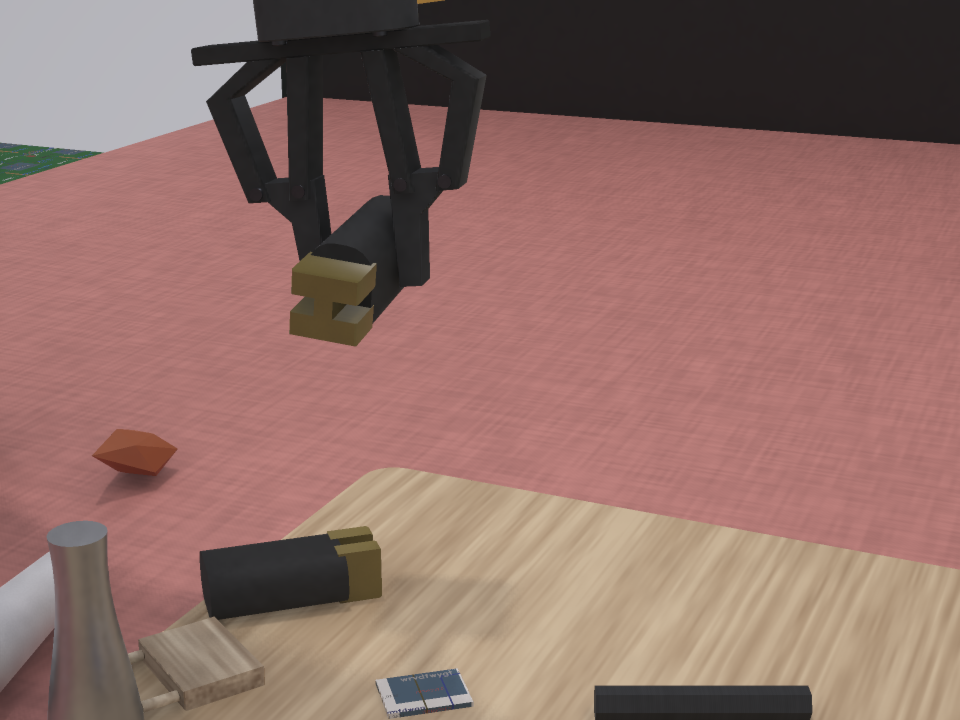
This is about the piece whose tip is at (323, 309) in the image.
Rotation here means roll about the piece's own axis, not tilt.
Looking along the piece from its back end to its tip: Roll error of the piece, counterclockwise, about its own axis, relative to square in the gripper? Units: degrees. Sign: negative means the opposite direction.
+12.3
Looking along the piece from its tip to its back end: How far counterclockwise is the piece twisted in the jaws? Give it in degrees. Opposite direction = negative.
-12.3
